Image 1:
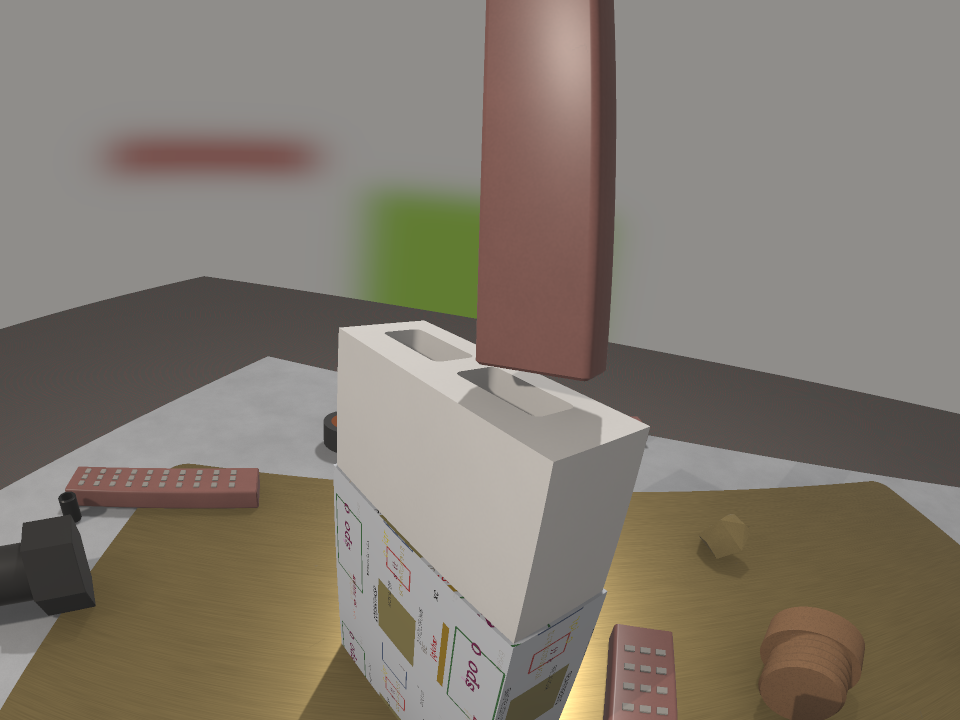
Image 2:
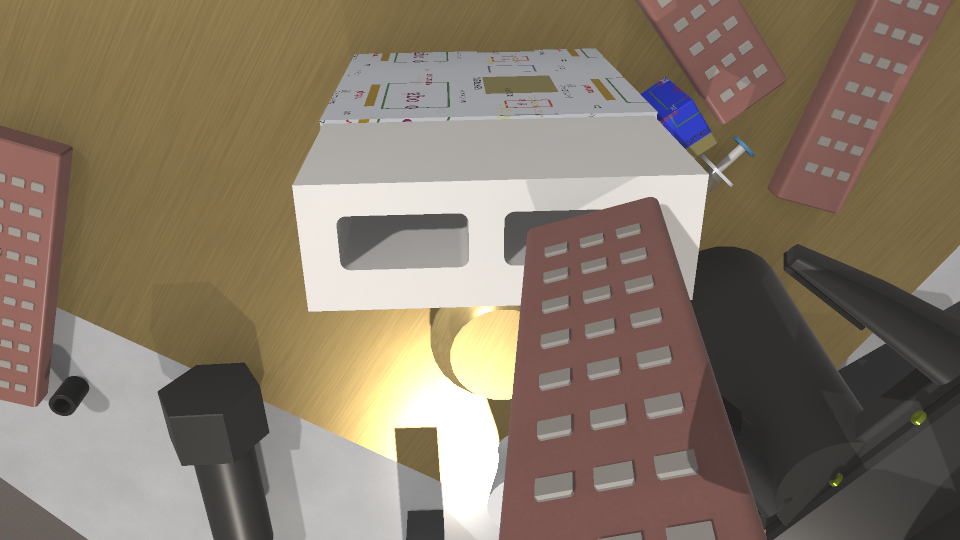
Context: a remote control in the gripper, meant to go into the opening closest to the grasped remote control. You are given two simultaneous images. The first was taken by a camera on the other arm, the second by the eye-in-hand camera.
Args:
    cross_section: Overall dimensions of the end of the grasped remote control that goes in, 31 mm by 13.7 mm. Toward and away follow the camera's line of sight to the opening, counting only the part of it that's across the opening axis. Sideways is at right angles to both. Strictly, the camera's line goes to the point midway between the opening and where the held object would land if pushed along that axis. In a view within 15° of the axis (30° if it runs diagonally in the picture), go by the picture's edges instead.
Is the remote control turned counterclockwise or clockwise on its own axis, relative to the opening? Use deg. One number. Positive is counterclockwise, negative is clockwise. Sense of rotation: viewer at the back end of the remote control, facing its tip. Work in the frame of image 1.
18
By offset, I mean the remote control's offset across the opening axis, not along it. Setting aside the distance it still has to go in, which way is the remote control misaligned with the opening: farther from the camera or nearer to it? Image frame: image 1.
Nearer
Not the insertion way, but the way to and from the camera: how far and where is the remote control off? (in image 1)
1.5 mm too close to the camera
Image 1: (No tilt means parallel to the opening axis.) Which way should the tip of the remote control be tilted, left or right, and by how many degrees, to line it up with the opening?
Left, 6 degrees
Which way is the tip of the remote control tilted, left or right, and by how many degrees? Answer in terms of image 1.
Right, 6 degrees
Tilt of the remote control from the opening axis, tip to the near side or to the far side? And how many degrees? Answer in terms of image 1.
6 degrees to the near side
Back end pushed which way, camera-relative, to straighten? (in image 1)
Toward the camera.
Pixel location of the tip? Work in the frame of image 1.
(539, 368)
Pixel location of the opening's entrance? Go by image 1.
(512, 389)
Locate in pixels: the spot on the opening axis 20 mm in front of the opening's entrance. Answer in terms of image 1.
(523, 312)
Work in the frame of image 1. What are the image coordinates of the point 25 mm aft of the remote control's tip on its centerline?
(544, 266)
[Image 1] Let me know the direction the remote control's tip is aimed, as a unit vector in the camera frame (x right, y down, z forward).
[-0.03, 0.98, 0.20]
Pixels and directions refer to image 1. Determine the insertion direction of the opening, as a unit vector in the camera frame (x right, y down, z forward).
[-0.11, 0.95, 0.31]
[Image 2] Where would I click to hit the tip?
(597, 237)
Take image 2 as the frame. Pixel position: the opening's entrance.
(569, 237)
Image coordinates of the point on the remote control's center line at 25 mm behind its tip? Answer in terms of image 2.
(602, 287)
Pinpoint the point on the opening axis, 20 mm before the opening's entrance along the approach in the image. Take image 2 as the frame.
(582, 274)
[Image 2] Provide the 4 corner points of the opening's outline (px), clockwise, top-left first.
(504, 212), (636, 208), (631, 262), (504, 265)
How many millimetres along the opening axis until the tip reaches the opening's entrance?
7.1 mm
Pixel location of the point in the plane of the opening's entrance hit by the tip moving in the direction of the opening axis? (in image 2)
(591, 225)
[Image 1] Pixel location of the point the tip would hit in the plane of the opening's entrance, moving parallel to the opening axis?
(535, 394)
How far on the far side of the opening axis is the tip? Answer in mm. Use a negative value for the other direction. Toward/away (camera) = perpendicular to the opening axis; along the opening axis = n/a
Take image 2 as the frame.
-0.7
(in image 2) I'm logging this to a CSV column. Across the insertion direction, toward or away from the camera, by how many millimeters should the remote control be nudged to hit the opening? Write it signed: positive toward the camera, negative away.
-0.7
